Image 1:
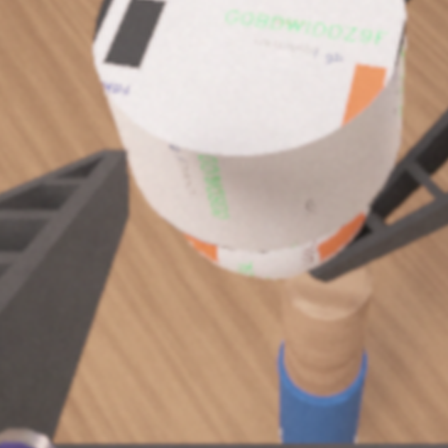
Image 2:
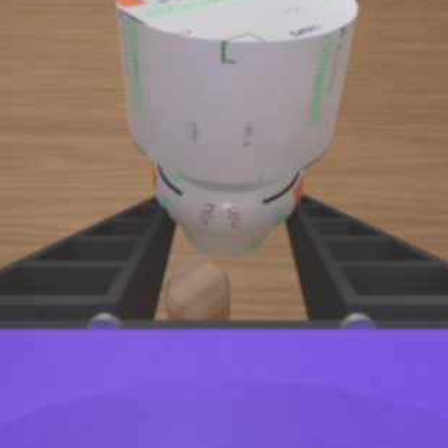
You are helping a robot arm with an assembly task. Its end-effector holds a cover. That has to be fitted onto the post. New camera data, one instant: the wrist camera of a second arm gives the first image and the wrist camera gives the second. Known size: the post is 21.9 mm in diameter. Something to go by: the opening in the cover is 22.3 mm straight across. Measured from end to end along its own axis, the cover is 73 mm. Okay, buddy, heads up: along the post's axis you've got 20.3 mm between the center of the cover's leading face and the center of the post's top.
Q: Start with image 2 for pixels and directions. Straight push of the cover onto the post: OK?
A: No. Swing the cover's rear end 3 degrees nearer to the camera, pivoting on its bottom. Shift the cover 0.0095 m to the left and 0.0075 m nearer to the camera. Then guide it straight on.
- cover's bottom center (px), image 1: (278, 221)
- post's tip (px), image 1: (328, 272)
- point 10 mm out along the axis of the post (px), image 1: (329, 252)
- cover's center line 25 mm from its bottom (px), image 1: (269, 164)
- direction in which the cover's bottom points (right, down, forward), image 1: [0.05, 0.66, 0.75]
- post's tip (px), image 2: (197, 284)
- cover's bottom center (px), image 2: (226, 223)
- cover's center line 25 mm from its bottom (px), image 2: (228, 161)
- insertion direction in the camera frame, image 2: [-0.02, 0.81, 0.58]
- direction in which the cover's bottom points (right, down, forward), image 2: [-0.04, 0.84, 0.54]
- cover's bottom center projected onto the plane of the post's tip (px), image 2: (225, 263)
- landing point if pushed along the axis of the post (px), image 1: (278, 263)
